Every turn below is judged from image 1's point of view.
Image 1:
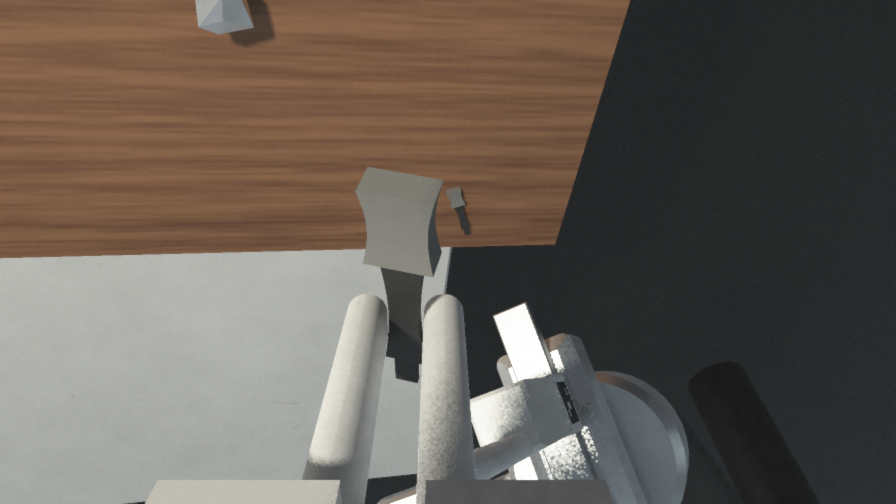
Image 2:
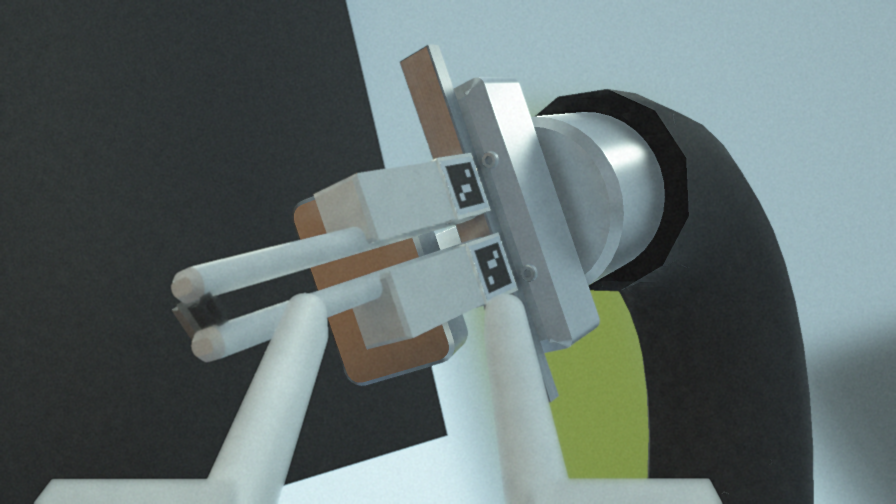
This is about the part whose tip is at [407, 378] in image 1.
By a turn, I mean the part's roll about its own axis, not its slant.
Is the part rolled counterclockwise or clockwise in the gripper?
Clockwise

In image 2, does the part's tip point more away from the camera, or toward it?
Toward

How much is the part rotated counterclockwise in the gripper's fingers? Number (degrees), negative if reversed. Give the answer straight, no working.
-14
